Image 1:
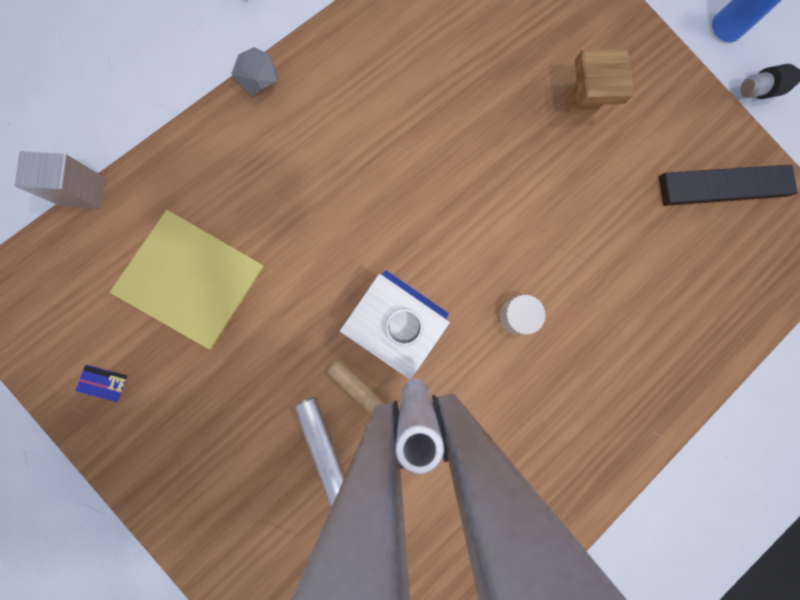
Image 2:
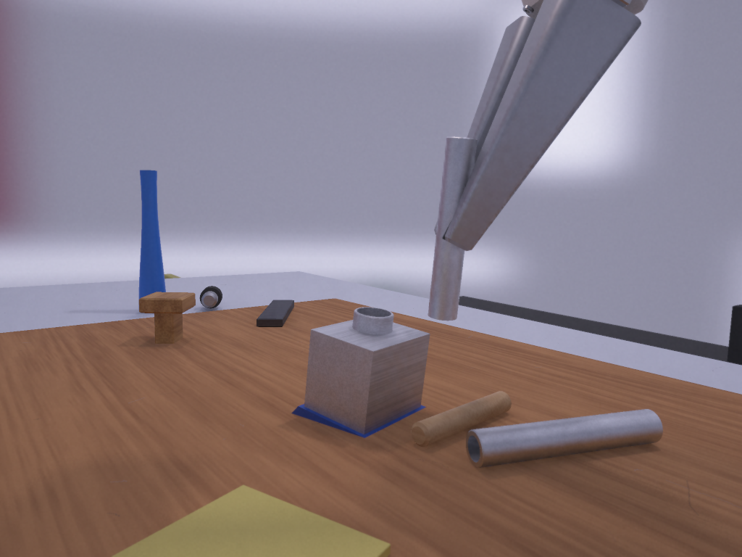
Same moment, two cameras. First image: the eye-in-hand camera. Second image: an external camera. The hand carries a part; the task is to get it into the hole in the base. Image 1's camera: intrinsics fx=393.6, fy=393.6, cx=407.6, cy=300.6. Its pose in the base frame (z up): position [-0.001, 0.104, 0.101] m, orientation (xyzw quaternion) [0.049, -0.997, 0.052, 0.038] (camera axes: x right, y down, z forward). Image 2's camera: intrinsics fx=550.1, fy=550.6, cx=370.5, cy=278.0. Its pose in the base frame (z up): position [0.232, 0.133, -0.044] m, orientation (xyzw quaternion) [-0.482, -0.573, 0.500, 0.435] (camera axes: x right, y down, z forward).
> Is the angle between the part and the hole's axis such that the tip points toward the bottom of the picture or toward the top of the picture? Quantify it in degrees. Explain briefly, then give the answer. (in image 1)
Tip at (415,392)
50 mm back along its center line: (417,420)
If it were straight, that would be at (420,424)
The difference has a component of 3.6 px toward the top of the picture
At about 2.8 px/mm, that's 3.6 / 2.8 = 1.3 mm
Its rear end leans asin(1.3 / 50) = 1° that way, so its tip points toward the bottom of the picture
Answer: 1° down

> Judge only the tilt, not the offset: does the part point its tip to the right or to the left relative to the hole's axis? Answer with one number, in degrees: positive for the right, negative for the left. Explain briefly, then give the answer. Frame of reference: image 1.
Tip at (415,392)
50 mm back along its center line: (417,420)
If it were straight, that would be at (420,424)
The difference has a component of 3.0 px to the left
At about 2.79 px/mm, that's 3.0 / 2.79 = 1.1 mm
Its rear end leans asin(1.1 / 50) = 1° that way, so its tip points to the right
Answer: 1

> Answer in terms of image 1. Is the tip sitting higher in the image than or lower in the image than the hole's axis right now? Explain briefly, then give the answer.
Tip at (415,392), hole at (404,327)
Gap along the axis ≈ 0.4 mm
Pushed straight in, it lands at (415,392)
Its miss has a component of 65.3 px toward the bottom of the picture
Scale that way ≈ 2.06 px/mm
Offset = 65.3 / 2.06 = 31.7 mm
Answer: lower

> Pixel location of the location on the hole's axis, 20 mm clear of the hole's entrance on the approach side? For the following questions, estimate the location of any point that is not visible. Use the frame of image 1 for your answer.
(404,329)

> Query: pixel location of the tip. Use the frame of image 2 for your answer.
(442,316)

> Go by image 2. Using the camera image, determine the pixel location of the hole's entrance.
(374,312)

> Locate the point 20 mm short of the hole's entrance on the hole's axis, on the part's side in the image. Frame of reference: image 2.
(378,269)

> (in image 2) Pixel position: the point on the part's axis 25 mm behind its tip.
(448,263)

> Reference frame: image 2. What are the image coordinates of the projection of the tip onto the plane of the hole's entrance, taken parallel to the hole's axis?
(442,317)

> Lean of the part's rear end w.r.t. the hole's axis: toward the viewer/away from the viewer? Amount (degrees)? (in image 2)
1° toward
